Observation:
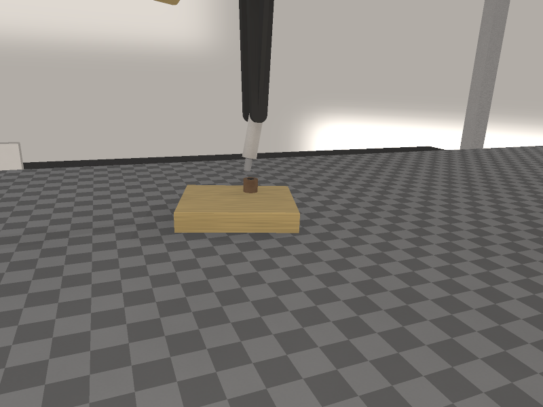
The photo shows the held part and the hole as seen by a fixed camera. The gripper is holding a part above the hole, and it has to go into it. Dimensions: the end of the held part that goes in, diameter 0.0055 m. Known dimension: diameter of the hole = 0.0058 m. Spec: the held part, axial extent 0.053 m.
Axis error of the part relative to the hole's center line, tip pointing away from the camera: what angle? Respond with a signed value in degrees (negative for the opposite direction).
-7
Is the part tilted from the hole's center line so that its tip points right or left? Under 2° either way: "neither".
Left
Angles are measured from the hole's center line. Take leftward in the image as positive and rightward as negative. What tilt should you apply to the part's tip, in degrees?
-9°
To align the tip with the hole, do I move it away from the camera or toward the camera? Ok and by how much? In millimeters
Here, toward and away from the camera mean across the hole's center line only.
Unclear from this view: somewhere between 8.0 mm toward and 6.0 mm away. A closer look or another angle would help.
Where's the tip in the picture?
(246, 171)
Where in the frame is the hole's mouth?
(250, 178)
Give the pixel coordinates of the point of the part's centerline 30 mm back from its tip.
(253, 133)
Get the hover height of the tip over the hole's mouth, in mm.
5.6 mm
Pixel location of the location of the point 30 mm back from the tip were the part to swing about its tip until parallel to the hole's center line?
(247, 133)
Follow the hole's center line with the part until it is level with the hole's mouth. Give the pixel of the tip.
(246, 178)
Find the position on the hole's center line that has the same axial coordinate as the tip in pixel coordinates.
(250, 171)
